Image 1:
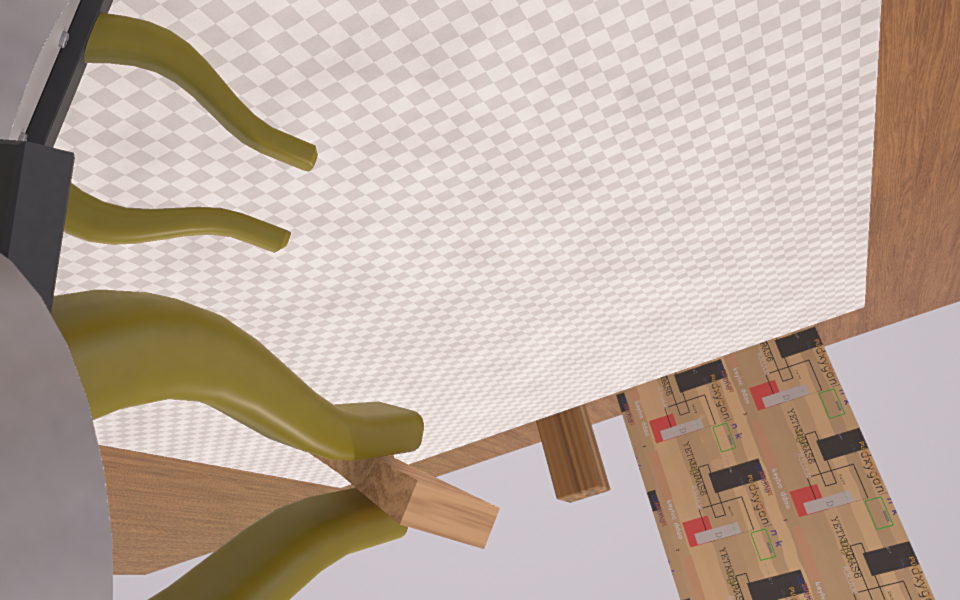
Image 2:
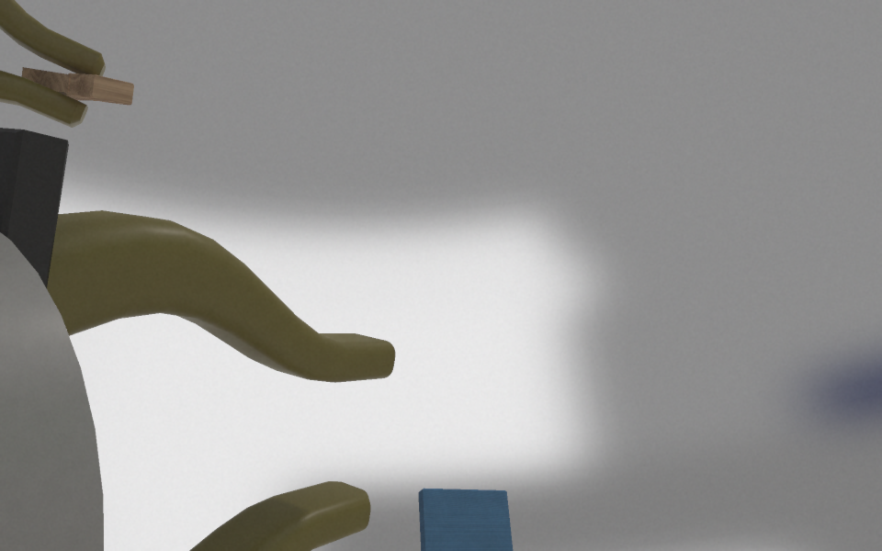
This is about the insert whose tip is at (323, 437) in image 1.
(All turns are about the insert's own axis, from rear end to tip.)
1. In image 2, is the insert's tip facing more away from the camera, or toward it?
toward
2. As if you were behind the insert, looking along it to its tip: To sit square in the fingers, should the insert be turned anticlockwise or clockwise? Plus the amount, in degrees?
anticlockwise, 16°
